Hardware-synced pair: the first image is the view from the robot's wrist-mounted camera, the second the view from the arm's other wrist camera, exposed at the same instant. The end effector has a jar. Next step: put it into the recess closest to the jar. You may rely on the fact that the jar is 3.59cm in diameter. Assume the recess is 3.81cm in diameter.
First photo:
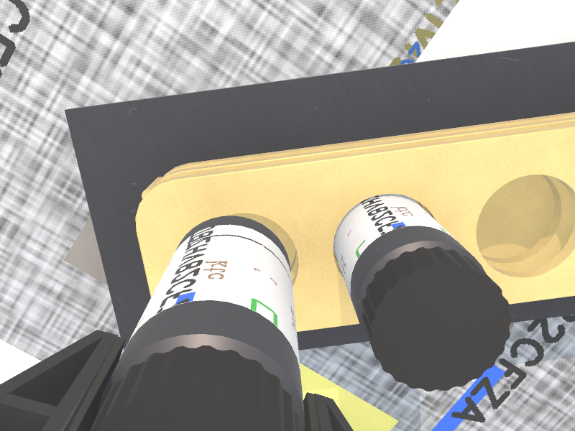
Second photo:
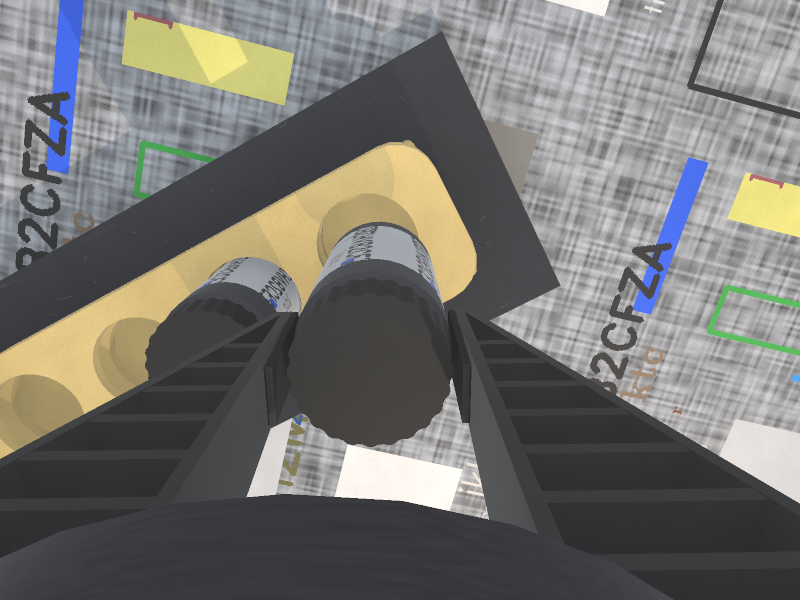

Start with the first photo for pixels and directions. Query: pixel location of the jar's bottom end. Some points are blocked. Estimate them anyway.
(232, 269)
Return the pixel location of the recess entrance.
(244, 264)
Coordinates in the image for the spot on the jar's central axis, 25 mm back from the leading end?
(225, 306)
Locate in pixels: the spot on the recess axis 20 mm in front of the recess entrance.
(241, 288)
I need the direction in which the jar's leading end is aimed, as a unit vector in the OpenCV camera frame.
[-0.03, -0.28, 0.96]
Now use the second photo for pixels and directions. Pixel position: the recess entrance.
(367, 244)
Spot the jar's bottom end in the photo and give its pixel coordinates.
(379, 273)
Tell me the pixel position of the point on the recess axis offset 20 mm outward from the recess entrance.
(365, 256)
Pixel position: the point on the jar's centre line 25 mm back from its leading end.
(378, 293)
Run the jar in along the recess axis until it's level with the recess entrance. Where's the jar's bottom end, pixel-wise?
(381, 259)
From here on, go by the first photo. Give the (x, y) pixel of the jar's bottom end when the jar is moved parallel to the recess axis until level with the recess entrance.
(236, 246)
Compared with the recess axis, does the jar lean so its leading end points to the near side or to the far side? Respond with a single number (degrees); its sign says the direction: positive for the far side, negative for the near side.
0
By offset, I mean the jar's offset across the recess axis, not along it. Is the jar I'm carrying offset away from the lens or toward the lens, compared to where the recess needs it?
It's offset toward the lens.
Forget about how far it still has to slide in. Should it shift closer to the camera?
No
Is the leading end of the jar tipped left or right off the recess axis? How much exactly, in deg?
0°
